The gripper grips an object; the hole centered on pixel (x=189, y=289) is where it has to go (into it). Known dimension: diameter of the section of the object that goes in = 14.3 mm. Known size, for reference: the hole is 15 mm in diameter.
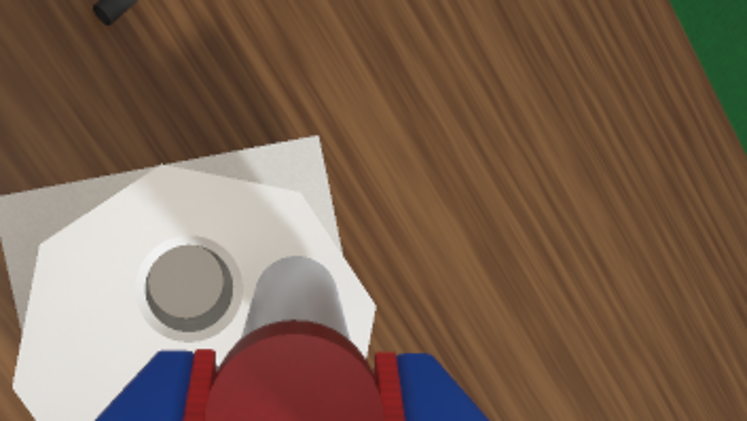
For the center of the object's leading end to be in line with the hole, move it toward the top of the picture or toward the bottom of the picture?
Up
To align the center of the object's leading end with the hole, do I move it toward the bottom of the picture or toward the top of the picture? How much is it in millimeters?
Up, 1.4 mm
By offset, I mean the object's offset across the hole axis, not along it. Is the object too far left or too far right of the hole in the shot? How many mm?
Right, 18.0 mm
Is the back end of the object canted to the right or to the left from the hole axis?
Left
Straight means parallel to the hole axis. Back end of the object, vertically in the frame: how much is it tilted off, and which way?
7°, down
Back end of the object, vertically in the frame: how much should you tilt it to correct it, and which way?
7°, up
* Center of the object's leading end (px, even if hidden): (296, 296)
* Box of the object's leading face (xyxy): [258, 259, 333, 333]
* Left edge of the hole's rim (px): (144, 289)
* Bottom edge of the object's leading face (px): (296, 333)
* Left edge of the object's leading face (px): (258, 295)
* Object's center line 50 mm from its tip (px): (295, 378)
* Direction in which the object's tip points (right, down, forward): [-0.01, -0.13, 0.99]
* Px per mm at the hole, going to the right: 6.0
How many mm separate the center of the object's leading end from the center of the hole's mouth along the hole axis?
Unclear from nearly end-on: probably 0 to 4 mm. A look from the side would help.
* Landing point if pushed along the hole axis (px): (295, 296)
